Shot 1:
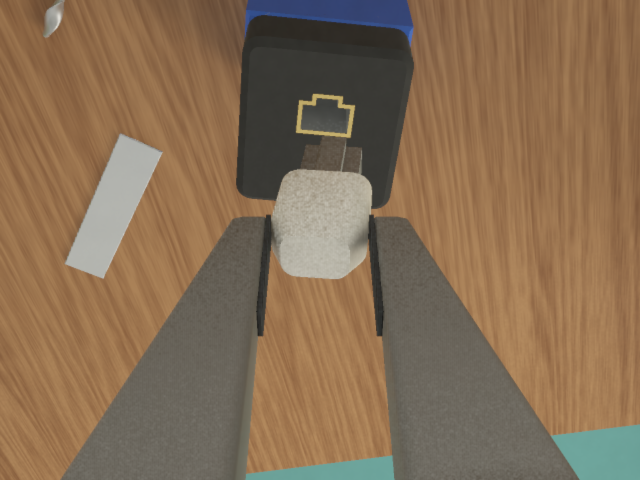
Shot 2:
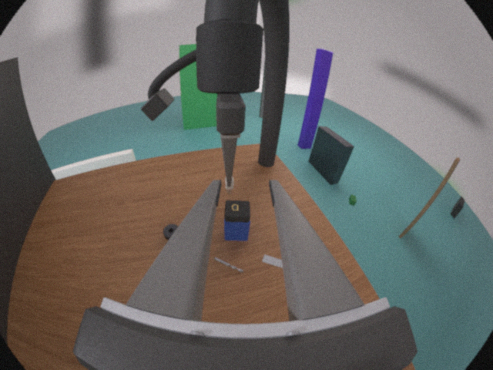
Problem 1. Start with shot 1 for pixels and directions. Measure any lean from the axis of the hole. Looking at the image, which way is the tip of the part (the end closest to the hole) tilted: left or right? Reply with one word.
right
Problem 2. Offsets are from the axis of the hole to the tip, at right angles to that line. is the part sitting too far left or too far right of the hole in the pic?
too far right
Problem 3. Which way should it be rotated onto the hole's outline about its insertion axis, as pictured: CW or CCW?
CW
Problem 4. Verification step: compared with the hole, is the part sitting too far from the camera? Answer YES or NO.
NO
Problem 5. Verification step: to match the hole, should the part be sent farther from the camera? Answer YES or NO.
YES
